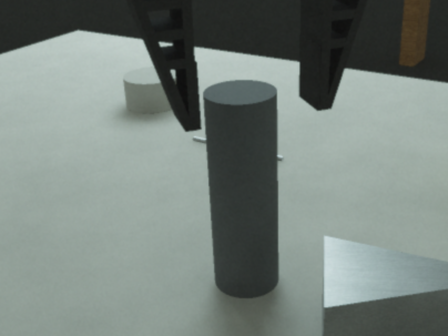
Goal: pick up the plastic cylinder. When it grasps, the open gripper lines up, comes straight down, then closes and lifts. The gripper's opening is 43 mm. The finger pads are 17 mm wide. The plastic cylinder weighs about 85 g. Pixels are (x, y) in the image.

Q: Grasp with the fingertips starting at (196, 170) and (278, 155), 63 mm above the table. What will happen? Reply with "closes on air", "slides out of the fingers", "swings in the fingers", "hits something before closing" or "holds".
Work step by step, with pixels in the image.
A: Way in: clear.
The fingers overlap it by 41 mm from their tips.
Width at the pads: 33 mm
Once gripped, the pads press on it about 10° from head-on.
Weight: about 85 g
Center of mass: (243, 192), 11 mm horizontally from the middle of where it's gripped
The pads can hold that.
Answer: holds
